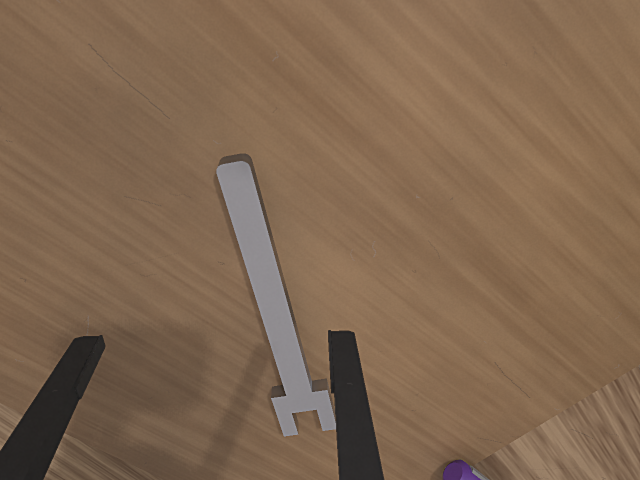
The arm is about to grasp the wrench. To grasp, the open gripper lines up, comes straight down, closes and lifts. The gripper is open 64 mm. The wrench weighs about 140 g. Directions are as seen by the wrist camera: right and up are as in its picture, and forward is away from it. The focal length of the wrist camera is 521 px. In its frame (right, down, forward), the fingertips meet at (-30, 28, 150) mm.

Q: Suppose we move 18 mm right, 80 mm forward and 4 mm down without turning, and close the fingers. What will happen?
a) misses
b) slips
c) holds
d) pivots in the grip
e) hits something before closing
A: a
